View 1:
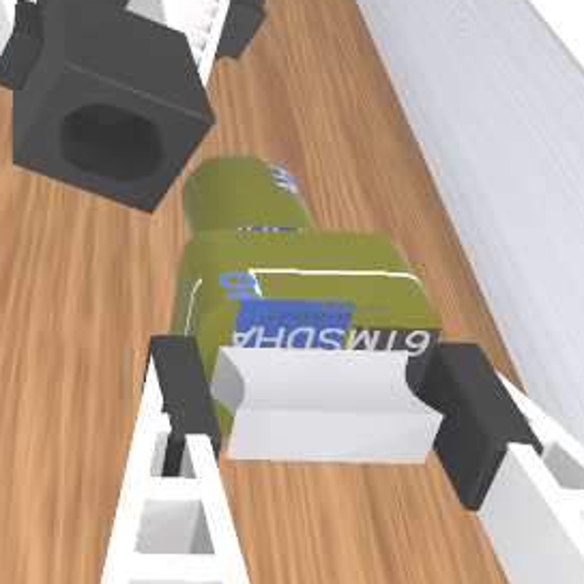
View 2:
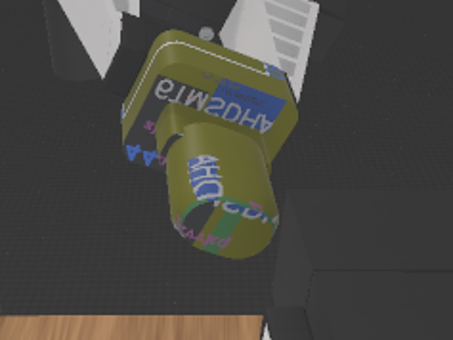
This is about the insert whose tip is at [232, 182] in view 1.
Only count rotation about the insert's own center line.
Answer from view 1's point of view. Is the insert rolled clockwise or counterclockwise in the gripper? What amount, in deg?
0°
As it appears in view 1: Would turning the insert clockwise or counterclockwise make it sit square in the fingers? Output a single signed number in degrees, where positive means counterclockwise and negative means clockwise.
0
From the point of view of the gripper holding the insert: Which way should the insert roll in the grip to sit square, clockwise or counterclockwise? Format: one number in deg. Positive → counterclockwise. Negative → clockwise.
0
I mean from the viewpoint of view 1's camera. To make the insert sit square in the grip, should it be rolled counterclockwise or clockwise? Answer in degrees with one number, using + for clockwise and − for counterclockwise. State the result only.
0
